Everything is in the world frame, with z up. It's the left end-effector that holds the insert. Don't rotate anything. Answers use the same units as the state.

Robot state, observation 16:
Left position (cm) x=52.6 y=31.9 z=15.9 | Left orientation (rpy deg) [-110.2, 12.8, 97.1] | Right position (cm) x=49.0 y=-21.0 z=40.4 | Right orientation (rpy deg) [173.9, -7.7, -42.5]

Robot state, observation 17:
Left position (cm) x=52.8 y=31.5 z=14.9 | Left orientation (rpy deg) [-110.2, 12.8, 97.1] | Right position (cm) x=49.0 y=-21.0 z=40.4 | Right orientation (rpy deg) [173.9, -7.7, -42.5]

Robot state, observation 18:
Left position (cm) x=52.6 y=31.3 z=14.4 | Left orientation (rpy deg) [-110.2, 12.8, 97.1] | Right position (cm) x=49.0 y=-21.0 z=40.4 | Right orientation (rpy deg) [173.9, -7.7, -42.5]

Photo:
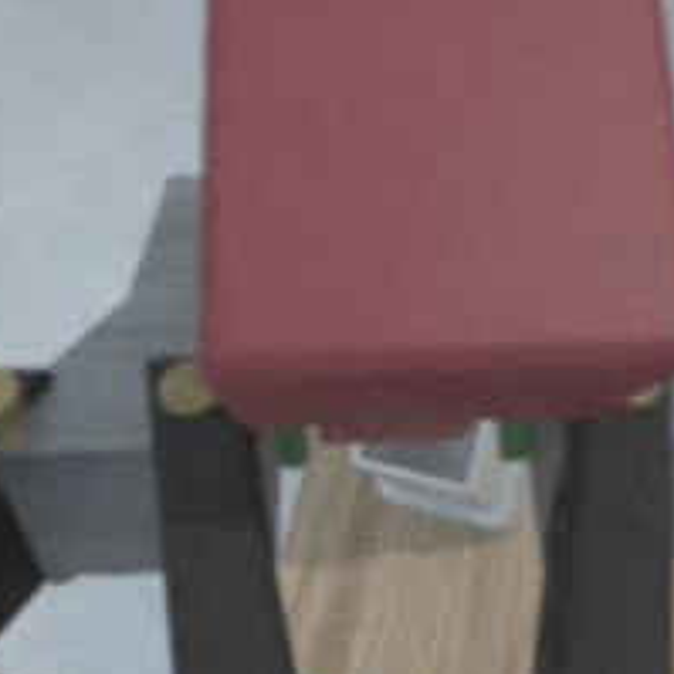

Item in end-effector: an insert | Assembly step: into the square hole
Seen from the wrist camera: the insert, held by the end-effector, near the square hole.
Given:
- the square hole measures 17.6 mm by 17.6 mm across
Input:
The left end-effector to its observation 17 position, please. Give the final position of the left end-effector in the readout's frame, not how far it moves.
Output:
x=52.8 y=31.5 z=14.9
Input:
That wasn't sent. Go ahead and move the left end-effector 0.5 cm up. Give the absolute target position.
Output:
x=52.6 y=31.3 z=14.9
